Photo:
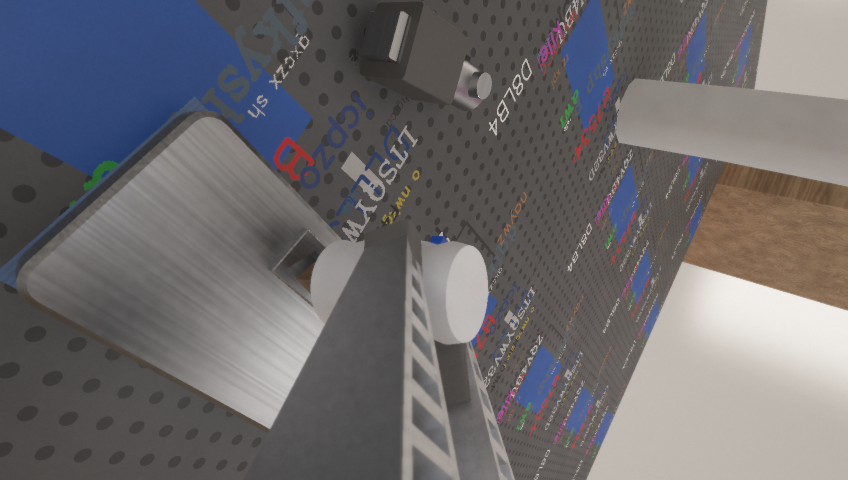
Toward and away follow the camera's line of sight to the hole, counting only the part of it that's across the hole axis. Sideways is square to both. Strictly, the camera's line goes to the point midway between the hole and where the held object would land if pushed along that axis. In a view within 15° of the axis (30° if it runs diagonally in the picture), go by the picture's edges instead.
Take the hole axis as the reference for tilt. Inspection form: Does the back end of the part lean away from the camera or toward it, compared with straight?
The back end leans 11° away from the camera.

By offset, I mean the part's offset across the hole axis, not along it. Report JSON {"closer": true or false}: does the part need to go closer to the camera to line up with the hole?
{"closer": false}

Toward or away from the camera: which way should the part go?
Away from the camera

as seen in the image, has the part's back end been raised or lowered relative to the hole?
it's been raised.

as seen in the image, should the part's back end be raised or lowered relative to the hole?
it should be lowered.

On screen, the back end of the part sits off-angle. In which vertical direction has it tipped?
Up

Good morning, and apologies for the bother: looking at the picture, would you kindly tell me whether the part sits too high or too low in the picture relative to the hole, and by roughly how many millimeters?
Too low, by 2.9 mm
